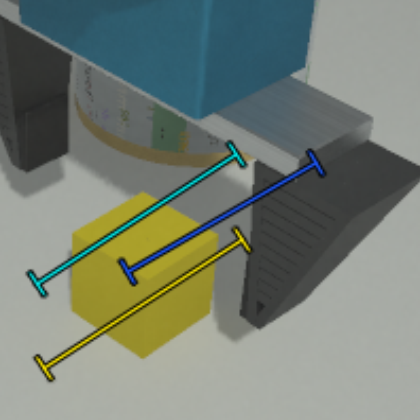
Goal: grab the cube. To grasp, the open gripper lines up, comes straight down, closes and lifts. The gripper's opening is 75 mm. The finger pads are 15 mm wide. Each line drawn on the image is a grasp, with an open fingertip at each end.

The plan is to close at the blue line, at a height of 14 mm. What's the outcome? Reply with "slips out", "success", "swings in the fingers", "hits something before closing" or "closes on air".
hits something before closing
